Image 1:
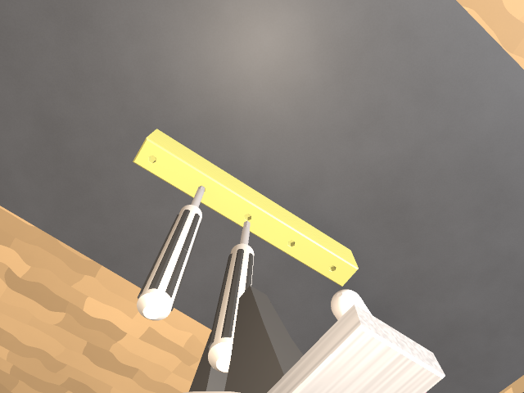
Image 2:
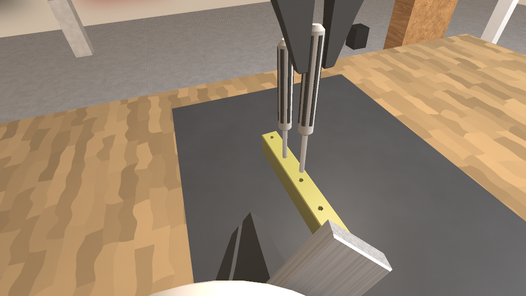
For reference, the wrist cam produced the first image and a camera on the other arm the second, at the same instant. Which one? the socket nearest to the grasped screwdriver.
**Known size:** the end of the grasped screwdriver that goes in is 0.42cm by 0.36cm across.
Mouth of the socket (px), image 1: [247, 217]
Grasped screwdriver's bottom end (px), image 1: [247, 223]
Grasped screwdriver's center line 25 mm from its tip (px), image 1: [244, 241]
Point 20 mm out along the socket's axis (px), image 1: [246, 232]
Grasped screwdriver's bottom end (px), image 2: [301, 171]
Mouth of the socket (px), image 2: [300, 180]
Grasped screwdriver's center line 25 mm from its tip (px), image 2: [303, 147]
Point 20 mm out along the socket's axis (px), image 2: [301, 163]
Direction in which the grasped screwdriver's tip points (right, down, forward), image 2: [0.01, 0.81, 0.59]
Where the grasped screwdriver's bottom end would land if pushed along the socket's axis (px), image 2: [300, 179]
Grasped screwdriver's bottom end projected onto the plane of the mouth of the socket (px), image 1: [247, 216]
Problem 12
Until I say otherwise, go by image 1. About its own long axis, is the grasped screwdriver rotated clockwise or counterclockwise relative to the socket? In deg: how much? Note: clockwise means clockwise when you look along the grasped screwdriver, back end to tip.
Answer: Can't tell exactly from this view: probably between 13° clockwise and 24° counterclockwise. I'd look again from closer, or from another side.
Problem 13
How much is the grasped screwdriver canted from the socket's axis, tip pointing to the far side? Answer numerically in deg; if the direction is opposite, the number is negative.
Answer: 5
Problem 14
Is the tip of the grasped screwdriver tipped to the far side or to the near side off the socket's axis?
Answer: Far side
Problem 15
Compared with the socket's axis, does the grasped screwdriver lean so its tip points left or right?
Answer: Right
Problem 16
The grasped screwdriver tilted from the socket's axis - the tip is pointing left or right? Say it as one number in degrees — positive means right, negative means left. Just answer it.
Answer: 2
